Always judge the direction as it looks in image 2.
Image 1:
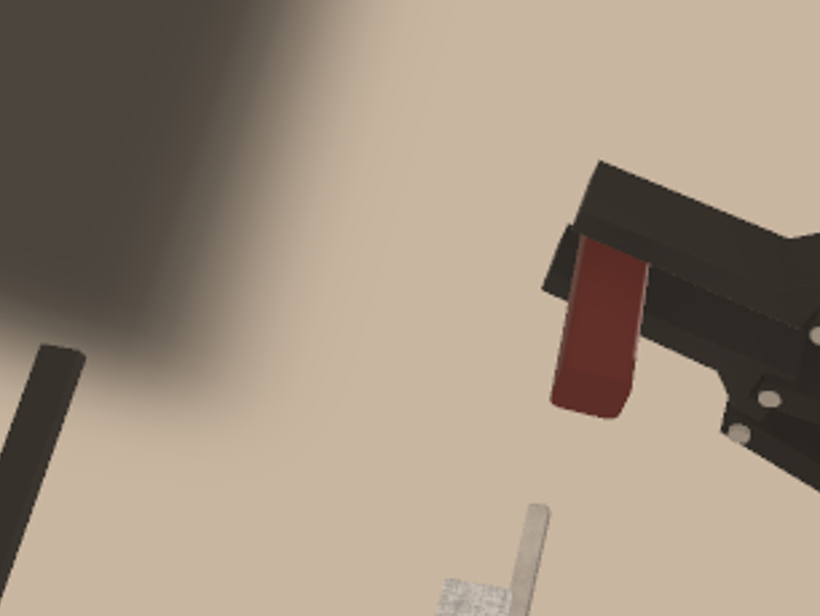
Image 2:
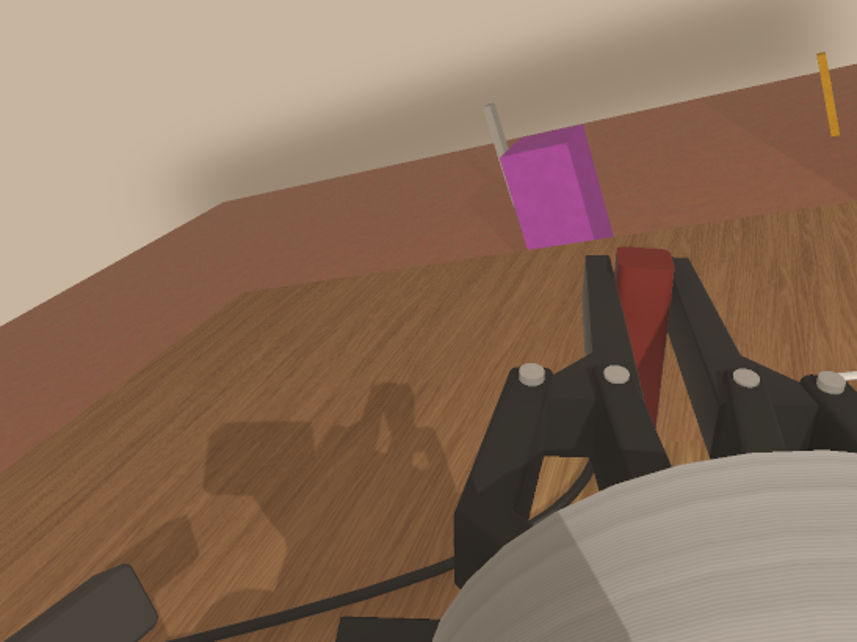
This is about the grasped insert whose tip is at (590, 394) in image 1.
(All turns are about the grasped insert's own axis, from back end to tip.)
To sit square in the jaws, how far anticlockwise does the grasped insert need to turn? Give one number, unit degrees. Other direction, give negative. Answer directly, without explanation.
5
